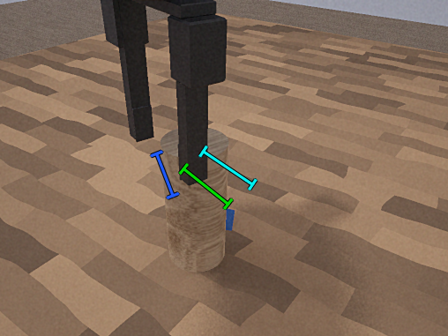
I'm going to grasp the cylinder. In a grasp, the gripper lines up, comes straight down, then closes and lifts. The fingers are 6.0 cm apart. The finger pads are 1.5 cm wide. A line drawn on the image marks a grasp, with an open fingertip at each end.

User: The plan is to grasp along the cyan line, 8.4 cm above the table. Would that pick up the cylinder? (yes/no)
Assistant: no
